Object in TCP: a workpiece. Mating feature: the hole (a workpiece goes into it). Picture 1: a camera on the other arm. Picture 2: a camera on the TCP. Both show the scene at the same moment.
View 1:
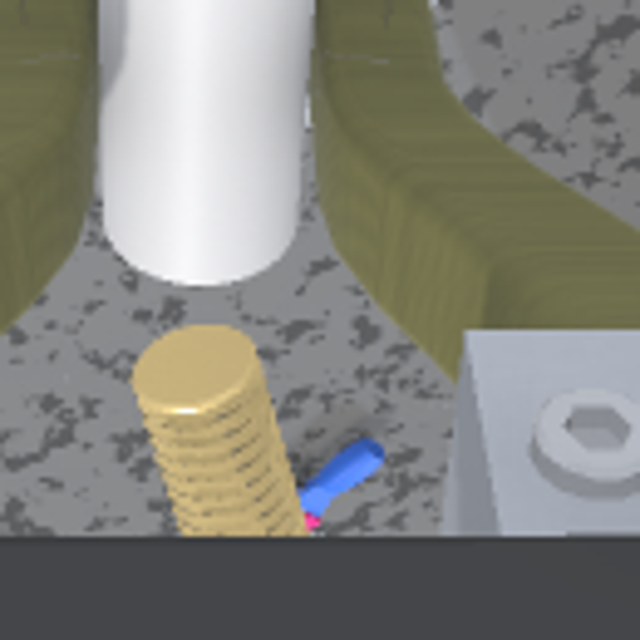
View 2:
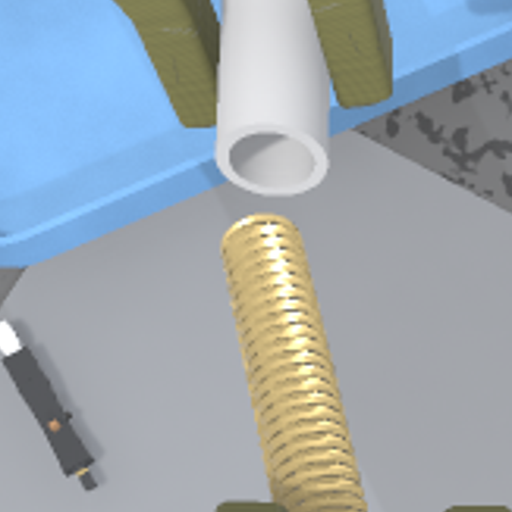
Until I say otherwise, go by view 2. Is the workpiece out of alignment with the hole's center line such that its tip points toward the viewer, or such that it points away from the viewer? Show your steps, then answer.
If it were straight, the workpiece would be seen about 58° from end-on
It's seen about 46° from end-on
Its tail end leans 58 - 46 = 12° toward the viewer, so its tip points away from the viewer
Answer: away
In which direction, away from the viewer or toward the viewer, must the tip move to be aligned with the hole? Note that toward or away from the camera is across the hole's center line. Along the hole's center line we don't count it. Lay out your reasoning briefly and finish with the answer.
View 2: tip at (260, 242), hole at (272, 161)
View 1: tip at (193, 363), hole at (200, 215)
Let g be the gap along the axis, d the offset away from view 2's camera, and s the offset to the right in view 2
s ≈ -1.0 mm
In view 2 it looks 8.9 mm out along the axis: 0.81 g + 0.59 d = 8.9
In view 1 it looks 11.1 mm out along the axis: 0.72 g - 0.66 d - 0.22 s = 11.1
Solving: g = 12.8 mm, d = -2.5 mm
Answer: away
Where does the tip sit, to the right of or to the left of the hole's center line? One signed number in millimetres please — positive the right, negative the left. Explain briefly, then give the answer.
Tip at (260, 242), hole at (272, 161)
Gap along the axis ≈ 12.8 mm
Pushed straight in, it lands at (263, 147)
Its miss has a component of 8.6 px to the left
Scale that way ≈ 8.3 px/mm
Offset = 8.6 / 8.3 = 1.0 mm
Answer: -1.0
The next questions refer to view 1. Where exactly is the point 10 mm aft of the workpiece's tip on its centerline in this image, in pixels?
(222, 458)
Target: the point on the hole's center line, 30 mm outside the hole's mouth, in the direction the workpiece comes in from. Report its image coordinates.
(192, 476)
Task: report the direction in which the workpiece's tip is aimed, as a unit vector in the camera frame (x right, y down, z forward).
[-0.22, -0.80, -0.57]
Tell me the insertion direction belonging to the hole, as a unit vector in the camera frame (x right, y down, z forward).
[0.03, -0.72, -0.69]
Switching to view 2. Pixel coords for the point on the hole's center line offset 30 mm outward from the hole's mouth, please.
(265, 386)
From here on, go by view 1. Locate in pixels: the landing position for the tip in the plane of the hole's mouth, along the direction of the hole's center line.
(196, 241)
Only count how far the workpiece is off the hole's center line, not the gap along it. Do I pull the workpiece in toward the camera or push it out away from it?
Push it out away from the camera, 2.7 mm.
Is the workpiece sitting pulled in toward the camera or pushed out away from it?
Pulled in toward the camera, 2.7 mm.
